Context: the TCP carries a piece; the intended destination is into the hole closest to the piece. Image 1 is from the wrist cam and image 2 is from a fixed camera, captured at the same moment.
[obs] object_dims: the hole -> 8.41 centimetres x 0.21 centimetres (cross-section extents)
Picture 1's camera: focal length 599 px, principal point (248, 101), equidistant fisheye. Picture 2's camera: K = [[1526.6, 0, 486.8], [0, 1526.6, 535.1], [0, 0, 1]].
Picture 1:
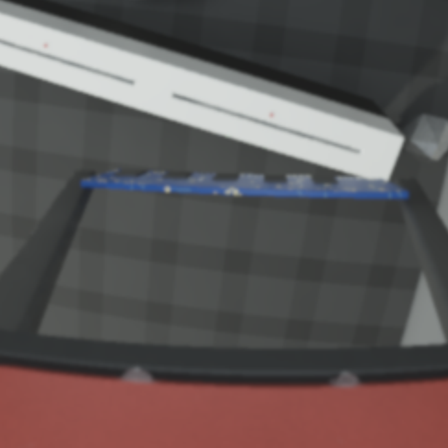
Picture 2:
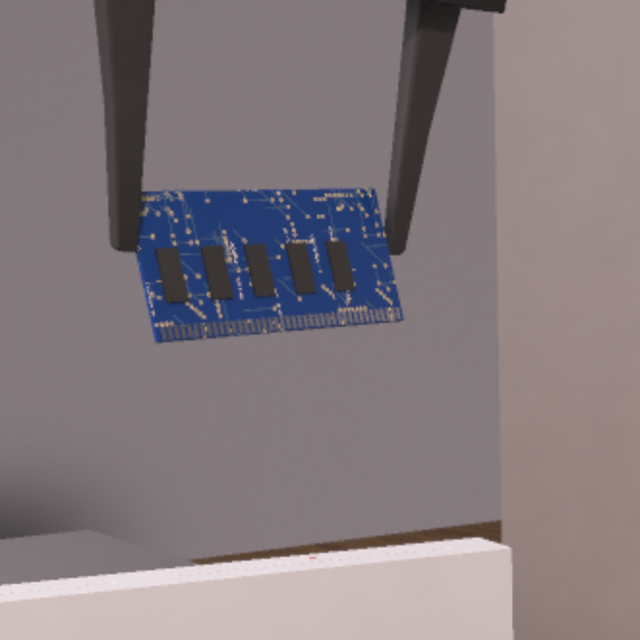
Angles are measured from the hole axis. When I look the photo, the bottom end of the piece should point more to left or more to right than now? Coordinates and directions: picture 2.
left

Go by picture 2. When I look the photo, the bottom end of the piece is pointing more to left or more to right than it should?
right

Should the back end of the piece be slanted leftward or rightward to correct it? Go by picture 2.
It should be slanted rightward.

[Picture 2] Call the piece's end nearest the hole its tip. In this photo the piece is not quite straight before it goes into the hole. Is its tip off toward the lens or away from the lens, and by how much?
Toward the lens, 10°

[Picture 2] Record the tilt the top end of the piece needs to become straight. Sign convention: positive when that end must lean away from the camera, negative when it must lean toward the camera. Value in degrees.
-10°

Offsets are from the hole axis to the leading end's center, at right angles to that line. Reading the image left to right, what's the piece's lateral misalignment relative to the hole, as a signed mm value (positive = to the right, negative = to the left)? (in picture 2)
-6 mm

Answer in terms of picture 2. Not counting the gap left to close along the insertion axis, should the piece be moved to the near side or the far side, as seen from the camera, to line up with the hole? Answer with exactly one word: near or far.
far
